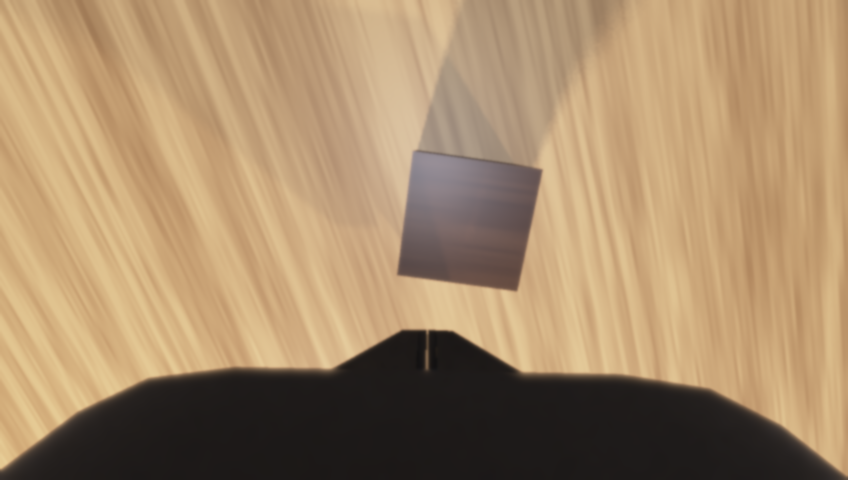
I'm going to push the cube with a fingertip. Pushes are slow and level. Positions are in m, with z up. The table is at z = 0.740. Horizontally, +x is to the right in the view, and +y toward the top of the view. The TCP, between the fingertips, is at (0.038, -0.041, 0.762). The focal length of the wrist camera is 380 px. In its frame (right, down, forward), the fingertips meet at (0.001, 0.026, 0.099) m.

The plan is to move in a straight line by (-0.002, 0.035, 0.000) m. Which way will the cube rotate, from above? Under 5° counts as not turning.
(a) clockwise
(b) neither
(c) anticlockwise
a

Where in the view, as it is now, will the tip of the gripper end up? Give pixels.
(420, 206)
